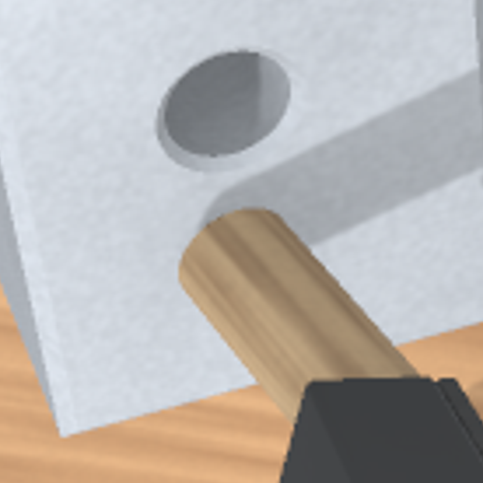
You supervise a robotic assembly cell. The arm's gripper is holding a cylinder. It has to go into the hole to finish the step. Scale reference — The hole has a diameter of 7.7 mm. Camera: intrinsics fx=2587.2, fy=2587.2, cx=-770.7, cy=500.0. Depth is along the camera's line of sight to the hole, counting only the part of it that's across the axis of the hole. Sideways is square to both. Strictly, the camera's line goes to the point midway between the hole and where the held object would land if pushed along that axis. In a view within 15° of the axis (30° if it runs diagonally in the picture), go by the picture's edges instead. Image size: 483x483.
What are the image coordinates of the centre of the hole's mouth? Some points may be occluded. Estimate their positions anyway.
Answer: (230, 111)
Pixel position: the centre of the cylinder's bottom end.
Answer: (225, 246)
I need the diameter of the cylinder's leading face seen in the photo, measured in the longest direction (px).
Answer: 89
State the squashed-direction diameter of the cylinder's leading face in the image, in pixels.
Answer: 57
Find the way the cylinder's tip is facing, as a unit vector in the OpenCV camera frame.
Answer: [-0.19, -0.64, 0.74]
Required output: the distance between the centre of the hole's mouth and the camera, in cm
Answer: 17.5 cm
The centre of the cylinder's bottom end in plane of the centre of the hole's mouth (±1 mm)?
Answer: Yes
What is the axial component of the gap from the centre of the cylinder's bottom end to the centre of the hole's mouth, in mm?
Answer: 0.7
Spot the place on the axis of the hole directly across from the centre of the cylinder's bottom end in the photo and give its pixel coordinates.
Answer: (234, 116)
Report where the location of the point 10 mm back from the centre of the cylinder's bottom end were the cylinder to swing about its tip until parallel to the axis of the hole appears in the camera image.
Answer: (273, 339)
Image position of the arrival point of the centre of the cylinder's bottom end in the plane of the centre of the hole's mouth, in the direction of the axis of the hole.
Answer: (222, 240)
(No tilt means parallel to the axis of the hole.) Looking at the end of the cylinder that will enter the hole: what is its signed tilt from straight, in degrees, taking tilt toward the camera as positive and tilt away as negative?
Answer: 6.8°
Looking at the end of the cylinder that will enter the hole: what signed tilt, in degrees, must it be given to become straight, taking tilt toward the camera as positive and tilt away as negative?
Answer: -6.8°
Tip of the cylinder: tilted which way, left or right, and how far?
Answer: 8.7° to the left
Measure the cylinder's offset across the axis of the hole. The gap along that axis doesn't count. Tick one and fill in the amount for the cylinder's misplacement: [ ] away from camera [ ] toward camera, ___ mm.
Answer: Away from camera, 9.1 mm
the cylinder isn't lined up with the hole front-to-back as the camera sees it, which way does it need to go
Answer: forward, toward the camera
